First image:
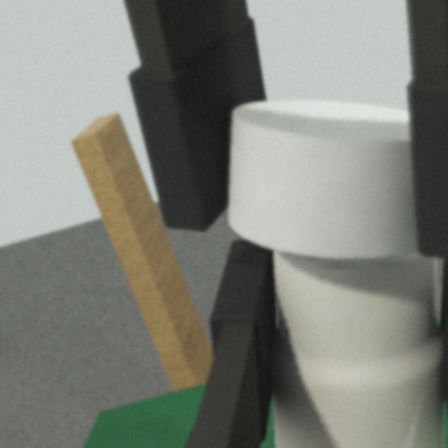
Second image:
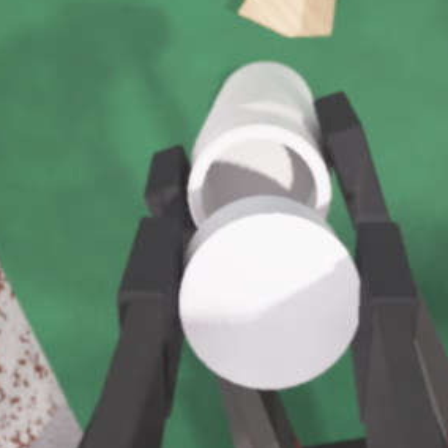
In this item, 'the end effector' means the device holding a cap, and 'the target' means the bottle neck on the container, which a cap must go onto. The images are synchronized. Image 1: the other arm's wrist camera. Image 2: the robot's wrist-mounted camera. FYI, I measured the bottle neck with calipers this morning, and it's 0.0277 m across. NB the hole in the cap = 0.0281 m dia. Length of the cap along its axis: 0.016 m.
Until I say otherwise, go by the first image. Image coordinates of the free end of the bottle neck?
(355, 235)

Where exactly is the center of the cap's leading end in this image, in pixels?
(332, 224)

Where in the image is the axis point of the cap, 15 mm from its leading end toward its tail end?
(339, 126)

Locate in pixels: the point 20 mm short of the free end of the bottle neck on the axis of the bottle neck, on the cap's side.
(353, 118)

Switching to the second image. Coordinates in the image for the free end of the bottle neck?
(259, 195)

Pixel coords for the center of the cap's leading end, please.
(264, 275)

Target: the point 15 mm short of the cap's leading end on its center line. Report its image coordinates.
(270, 300)

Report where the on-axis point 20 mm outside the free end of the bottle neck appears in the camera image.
(257, 226)

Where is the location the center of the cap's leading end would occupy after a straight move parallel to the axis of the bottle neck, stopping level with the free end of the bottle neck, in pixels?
(264, 263)

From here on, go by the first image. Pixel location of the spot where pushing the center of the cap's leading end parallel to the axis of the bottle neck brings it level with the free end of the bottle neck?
(333, 266)

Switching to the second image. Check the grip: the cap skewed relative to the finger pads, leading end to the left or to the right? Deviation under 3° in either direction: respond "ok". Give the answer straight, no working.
left

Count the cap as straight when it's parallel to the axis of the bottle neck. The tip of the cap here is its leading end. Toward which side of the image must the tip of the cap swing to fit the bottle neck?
Right

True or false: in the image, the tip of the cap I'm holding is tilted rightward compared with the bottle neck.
False

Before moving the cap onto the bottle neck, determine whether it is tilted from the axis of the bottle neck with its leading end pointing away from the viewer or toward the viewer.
away

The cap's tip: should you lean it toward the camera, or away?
toward

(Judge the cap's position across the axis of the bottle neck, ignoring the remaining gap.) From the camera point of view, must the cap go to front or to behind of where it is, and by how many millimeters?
To front, 13.8 mm

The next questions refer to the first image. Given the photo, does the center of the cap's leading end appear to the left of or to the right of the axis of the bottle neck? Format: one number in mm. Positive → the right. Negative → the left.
-3.7
